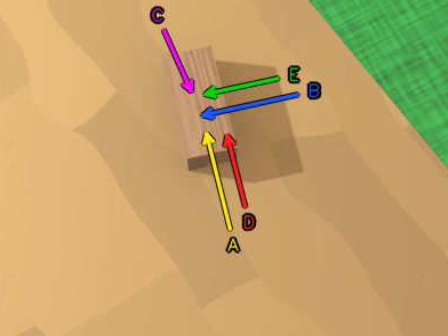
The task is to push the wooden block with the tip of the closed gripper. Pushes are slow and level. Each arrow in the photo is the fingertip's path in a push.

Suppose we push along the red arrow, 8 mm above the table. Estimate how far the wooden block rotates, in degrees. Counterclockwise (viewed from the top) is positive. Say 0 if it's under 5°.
14
